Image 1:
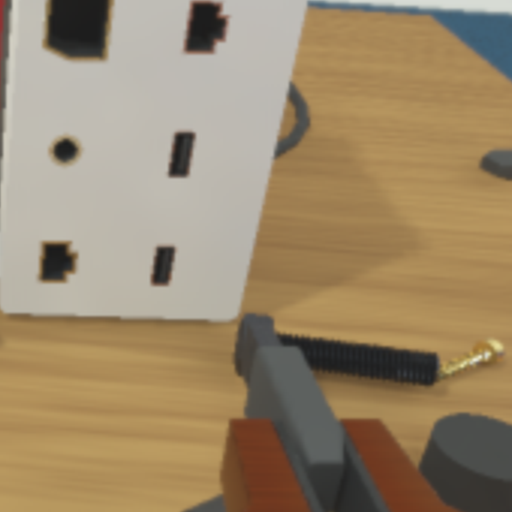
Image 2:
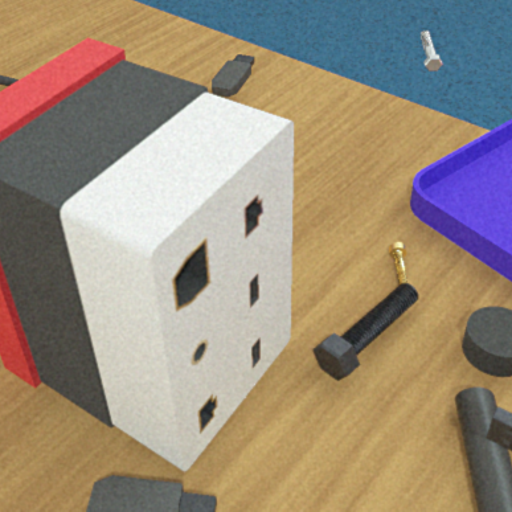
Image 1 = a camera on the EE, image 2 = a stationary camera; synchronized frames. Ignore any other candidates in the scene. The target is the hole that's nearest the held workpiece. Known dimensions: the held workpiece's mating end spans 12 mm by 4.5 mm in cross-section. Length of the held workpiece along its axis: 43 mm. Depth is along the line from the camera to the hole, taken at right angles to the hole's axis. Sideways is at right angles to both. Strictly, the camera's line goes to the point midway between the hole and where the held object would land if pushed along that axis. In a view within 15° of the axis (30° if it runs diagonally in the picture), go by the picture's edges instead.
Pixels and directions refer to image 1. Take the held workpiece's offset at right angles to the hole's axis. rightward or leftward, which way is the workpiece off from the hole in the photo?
leftward
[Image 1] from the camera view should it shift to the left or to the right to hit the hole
to the right
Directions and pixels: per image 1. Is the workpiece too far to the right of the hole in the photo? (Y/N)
N
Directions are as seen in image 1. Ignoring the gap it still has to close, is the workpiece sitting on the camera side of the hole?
No
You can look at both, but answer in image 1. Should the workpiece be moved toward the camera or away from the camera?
toward the camera
